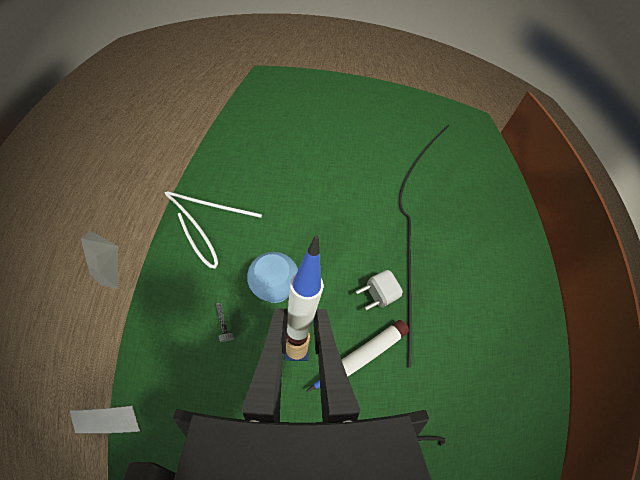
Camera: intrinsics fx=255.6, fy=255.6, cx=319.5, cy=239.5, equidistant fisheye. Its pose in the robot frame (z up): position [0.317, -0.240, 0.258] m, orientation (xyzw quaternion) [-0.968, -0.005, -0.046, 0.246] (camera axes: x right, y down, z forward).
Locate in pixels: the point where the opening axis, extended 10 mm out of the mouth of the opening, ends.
(297, 332)
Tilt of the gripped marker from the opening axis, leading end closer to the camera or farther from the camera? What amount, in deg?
1° closer
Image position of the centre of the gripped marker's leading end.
(297, 334)
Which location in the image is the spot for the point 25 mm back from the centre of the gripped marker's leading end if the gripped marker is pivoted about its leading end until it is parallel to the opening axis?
(297, 323)
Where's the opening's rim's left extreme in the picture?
(286, 335)
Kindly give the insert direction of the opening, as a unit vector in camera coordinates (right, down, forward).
[-0.09, 0.63, 0.77]
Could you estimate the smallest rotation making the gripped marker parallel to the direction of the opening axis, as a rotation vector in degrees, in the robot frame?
[1, -3, 1]
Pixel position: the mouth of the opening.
(296, 335)
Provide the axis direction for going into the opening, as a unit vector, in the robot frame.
[0.00, -0.18, -0.98]
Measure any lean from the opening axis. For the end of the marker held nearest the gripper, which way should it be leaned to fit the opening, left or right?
left
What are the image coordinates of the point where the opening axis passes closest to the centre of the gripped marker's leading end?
(297, 332)
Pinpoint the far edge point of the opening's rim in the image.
(297, 325)
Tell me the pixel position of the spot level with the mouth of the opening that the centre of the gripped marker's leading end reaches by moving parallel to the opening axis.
(297, 337)
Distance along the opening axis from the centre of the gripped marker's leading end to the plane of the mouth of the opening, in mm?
Unclear from this far: probably 0 to 14 mm. A closer look would settle it.
